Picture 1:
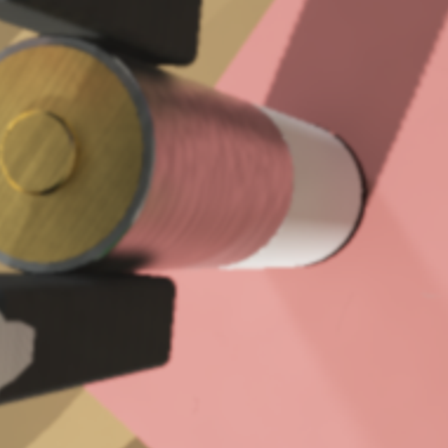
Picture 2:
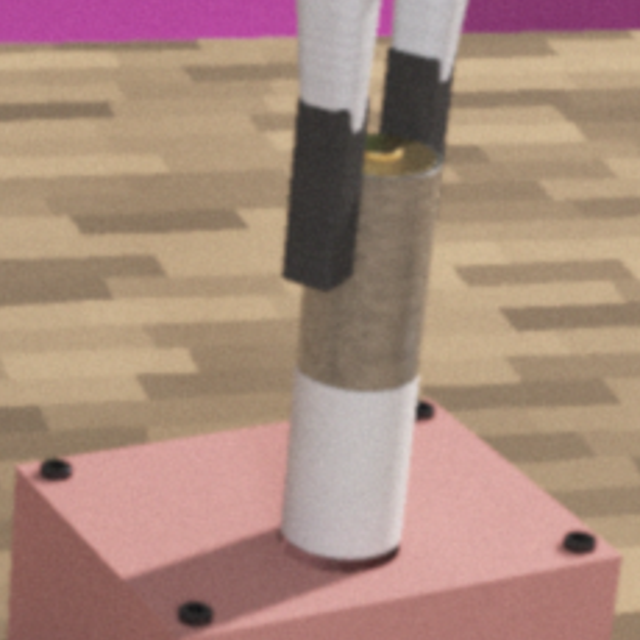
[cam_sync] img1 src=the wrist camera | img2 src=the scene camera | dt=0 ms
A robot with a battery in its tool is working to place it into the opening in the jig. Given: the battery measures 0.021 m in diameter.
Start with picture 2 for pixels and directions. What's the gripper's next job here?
It's lined up and straight, so push it straight in.
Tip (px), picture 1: (292, 194)
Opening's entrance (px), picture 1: (297, 194)
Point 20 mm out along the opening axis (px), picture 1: (251, 187)
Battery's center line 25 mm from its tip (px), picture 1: (231, 184)
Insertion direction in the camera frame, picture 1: [0.33, 0.05, 0.94]
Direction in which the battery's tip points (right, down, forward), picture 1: [0.33, 0.05, 0.94]
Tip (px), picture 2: (340, 531)
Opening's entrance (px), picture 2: (338, 543)
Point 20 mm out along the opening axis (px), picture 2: (349, 440)
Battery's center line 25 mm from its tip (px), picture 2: (353, 401)
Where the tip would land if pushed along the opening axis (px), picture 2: (338, 543)
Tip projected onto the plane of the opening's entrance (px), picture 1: (297, 195)
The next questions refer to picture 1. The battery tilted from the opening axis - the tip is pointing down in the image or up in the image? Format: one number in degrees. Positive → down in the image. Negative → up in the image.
0.0
